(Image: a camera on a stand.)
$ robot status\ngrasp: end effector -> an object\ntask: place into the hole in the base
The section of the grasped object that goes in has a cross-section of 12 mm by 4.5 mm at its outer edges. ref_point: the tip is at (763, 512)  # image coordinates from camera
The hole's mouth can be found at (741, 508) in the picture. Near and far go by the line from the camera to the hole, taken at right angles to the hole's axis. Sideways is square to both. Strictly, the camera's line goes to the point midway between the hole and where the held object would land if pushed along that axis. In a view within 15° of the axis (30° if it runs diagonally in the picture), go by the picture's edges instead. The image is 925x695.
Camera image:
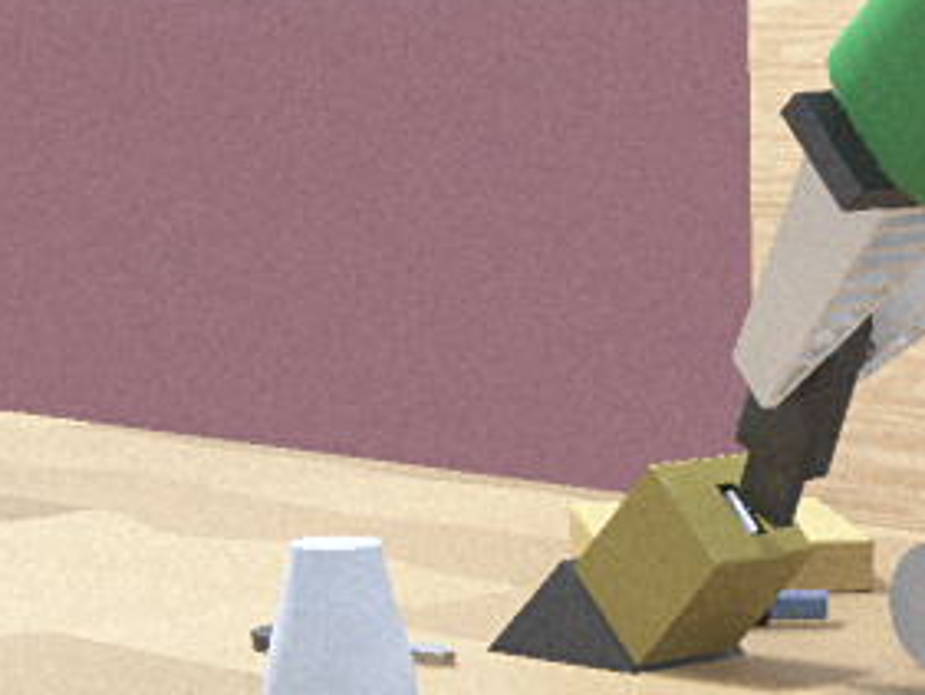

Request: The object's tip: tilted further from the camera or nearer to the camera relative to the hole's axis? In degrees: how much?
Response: 7 deg nearer

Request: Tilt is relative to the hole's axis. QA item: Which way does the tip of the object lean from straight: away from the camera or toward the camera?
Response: The tip leans 7° toward the camera.

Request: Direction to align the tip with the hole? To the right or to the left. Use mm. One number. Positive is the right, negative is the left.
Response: -3.6

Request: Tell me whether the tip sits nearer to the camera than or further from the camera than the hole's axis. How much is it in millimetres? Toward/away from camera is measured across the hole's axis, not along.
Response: 2.0 mm nearer

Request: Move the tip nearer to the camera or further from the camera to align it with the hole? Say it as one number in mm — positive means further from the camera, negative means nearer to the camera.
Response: 2.0

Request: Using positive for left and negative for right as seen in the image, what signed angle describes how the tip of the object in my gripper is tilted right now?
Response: -20°

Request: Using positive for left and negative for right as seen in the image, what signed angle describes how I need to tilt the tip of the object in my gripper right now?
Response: 20°
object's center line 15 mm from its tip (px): (784, 443)
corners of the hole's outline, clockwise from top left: (715, 484), (734, 482), (768, 533), (749, 536)
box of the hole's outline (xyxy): [715, 482, 768, 536]
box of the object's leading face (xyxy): [733, 495, 792, 530]
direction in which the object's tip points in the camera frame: [-0.28, 0.82, 0.50]
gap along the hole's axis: 3.9 mm
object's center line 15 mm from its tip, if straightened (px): (804, 461)
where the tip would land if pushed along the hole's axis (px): (752, 525)
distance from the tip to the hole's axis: 4.1 mm
